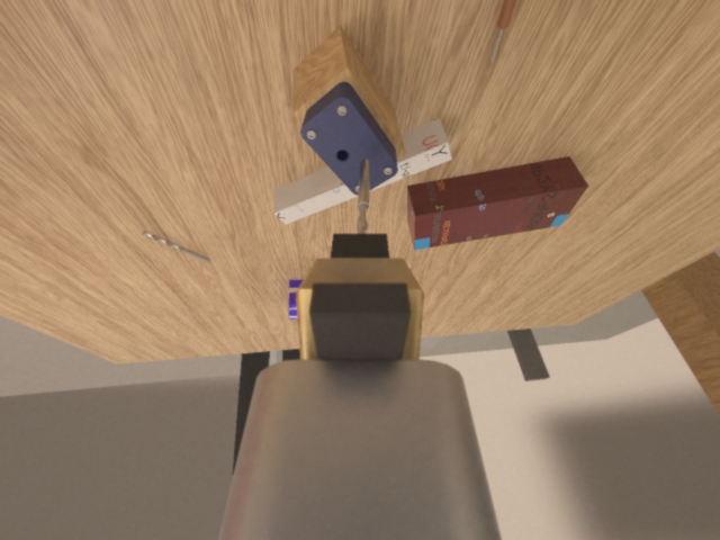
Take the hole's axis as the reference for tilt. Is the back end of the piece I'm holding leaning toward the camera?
No.
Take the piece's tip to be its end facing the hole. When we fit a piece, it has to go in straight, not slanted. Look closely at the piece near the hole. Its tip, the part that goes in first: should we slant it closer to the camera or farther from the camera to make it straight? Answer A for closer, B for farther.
B
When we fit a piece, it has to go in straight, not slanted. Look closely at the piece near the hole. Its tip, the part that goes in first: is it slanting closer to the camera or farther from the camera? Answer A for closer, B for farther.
A
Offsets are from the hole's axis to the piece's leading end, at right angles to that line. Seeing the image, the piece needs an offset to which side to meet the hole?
The left
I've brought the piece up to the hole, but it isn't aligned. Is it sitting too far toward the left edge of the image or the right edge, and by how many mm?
The right edge, 12.1 mm
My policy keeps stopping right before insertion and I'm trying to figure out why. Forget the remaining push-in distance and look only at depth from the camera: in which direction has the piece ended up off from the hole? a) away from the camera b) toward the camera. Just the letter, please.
b
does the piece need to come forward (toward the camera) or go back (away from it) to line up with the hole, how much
back, 1.8 mm
